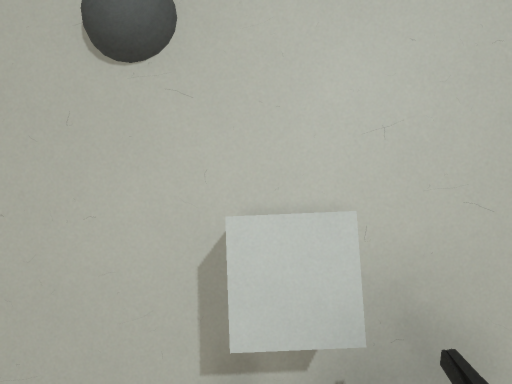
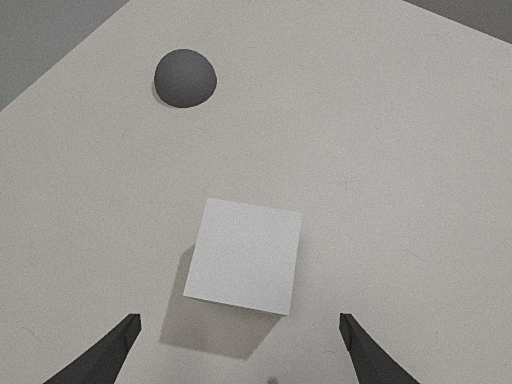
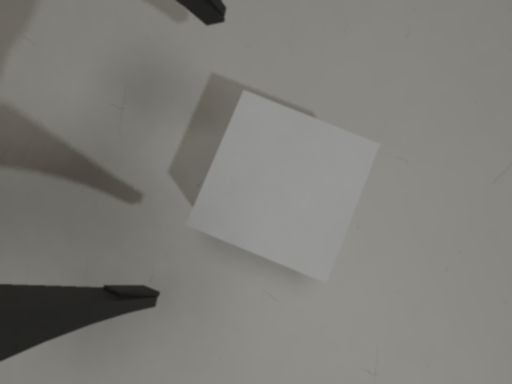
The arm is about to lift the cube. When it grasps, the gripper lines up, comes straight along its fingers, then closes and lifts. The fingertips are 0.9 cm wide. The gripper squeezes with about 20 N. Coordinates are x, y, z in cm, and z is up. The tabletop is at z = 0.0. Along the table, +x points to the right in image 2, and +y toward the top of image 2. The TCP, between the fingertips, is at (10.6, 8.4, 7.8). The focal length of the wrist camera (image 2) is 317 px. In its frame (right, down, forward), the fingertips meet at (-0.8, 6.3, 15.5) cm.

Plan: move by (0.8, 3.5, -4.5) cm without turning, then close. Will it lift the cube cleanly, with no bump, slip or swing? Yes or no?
Yes
